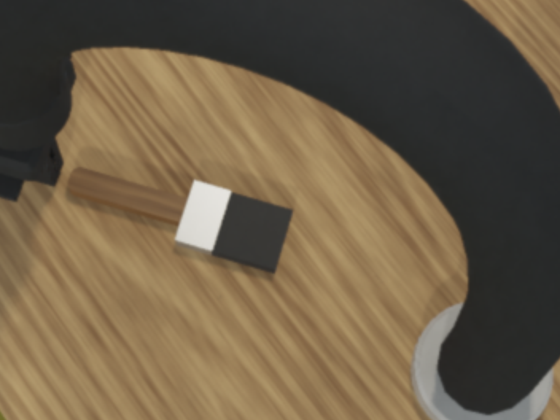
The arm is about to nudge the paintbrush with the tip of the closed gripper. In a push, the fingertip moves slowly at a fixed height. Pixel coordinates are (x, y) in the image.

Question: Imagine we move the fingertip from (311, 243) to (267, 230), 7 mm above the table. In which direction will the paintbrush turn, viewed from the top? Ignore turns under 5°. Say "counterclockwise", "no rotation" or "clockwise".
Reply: no rotation
